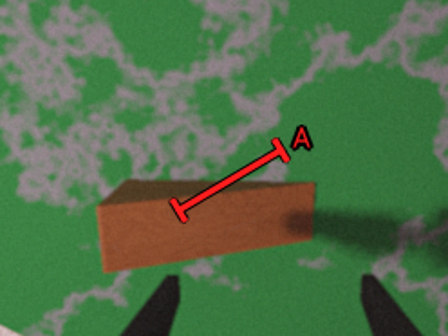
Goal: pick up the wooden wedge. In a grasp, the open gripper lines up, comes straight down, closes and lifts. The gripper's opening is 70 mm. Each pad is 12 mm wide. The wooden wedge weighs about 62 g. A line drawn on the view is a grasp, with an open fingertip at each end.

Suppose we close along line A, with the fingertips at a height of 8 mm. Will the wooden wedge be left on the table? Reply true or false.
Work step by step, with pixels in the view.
Open fingertips: (178, 210) and (280, 150)
Way in: a finger hits the wooden wedge at (157, 226).
Answer: true
